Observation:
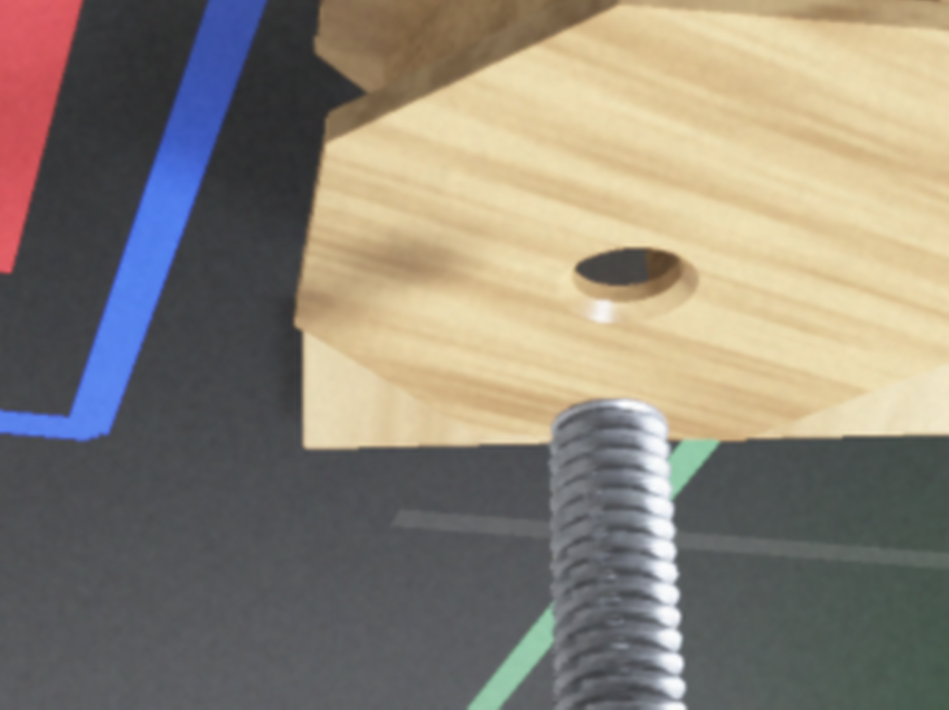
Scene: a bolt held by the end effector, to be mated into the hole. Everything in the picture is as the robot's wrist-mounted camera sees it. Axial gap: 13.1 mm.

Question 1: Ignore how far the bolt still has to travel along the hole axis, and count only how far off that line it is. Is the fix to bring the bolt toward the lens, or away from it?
Away from the lens, 10 mm.
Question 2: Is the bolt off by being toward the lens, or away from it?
Toward the lens, 10 mm.
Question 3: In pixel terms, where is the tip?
[608, 422]
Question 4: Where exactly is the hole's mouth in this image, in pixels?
[628, 285]
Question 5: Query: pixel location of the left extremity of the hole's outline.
[572, 291]
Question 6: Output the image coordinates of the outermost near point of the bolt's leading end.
[605, 394]
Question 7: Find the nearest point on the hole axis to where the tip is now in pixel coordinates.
[648, 508]
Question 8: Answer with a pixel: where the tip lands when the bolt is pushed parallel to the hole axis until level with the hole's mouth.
[591, 193]
